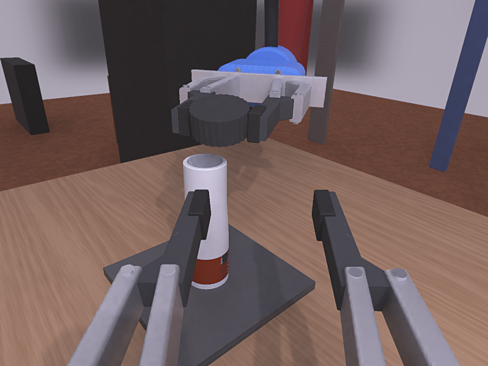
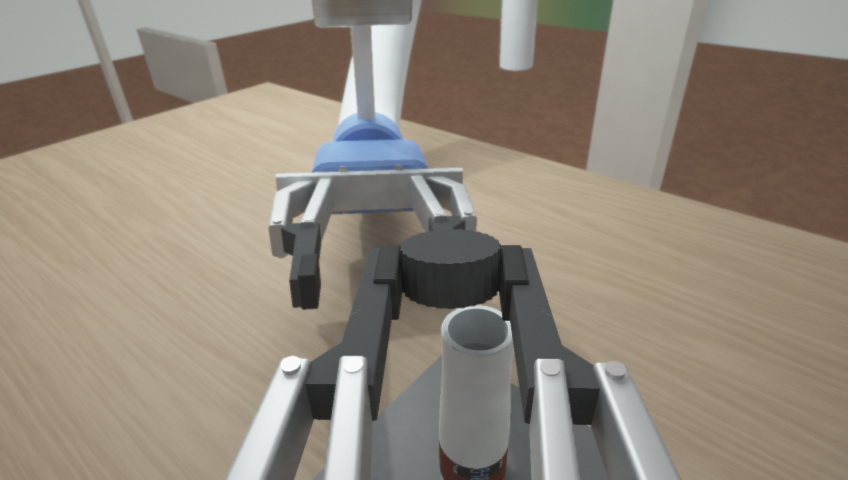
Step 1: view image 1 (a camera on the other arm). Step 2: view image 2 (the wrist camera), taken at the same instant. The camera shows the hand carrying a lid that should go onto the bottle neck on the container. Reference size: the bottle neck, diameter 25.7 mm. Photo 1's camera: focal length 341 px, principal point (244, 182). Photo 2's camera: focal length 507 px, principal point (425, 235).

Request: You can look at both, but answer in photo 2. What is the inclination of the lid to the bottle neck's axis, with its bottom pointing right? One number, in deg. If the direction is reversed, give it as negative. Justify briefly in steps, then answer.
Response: Bottom at (450, 286)
10 mm back along its center line: (450, 258)
If it were straight, that would be at (450, 262)
The difference has a component of 1.0 px left
At about 3.1 px/mm, that's 1.0 / 3.1 = 0.3 mm
Its rear end leans asin(0.3 / 10) = 2° that way, so its bottom points right
Final answer: 2
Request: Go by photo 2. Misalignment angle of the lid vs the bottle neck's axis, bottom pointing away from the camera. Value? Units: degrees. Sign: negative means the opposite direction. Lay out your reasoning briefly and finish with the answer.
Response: If it were straight, the lid would be seen about 51° from end-on
It's seen about 65° from end-on
Its rear end leans 65 - 51 = 14° away from the camera, so its bottom points towards the camera
Final answer: -14
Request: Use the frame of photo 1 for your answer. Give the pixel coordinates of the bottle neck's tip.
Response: (205, 161)
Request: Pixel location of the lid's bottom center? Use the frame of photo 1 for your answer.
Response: (220, 131)
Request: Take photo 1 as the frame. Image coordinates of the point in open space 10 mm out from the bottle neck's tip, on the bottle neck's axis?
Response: (204, 144)
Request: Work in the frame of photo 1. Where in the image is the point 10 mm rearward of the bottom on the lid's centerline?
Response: (219, 115)
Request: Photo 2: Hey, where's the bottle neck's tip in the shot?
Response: (478, 328)
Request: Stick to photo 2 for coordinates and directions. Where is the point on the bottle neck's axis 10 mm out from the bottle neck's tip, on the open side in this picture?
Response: (478, 306)
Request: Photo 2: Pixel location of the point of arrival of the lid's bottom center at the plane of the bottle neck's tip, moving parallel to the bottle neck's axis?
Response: (450, 328)
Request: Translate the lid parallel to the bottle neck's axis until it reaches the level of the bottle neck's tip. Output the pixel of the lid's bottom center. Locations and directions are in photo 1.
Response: (220, 162)
